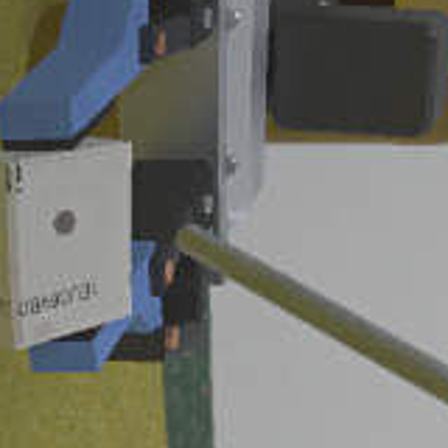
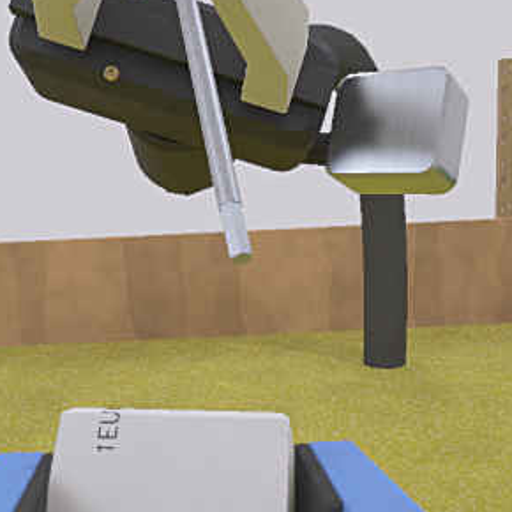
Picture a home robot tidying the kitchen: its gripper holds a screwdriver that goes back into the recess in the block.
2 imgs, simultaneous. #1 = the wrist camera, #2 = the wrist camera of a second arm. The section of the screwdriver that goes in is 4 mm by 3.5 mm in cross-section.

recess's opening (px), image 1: (65, 223)
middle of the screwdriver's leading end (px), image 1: (185, 236)
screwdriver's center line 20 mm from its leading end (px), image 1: (287, 294)
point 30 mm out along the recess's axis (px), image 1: (184, 250)
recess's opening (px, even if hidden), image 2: (217, 441)
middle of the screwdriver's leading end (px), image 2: (241, 259)
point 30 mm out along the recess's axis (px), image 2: (231, 258)
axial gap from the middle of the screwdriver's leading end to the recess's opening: 29.4 mm
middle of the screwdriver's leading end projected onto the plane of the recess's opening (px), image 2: (229, 440)
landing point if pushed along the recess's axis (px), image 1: (68, 210)
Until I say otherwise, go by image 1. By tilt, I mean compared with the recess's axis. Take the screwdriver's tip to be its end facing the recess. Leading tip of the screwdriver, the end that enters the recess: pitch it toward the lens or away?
Away
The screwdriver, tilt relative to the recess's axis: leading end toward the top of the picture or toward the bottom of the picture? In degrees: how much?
up, 12.0 degrees
